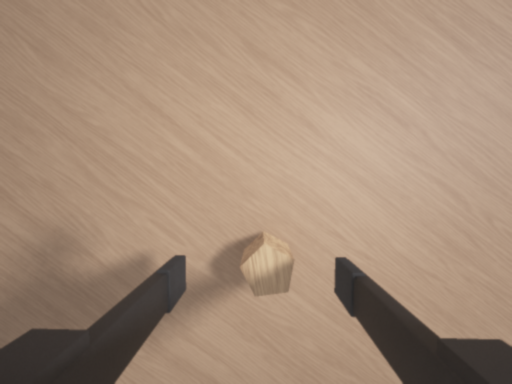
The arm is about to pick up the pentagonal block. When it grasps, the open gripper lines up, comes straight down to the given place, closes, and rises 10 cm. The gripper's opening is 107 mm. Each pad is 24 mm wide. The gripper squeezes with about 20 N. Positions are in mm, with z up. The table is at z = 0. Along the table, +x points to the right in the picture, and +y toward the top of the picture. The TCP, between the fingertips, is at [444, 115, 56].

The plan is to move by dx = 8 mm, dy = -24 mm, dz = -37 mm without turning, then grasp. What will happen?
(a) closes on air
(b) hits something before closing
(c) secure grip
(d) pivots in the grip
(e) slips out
c
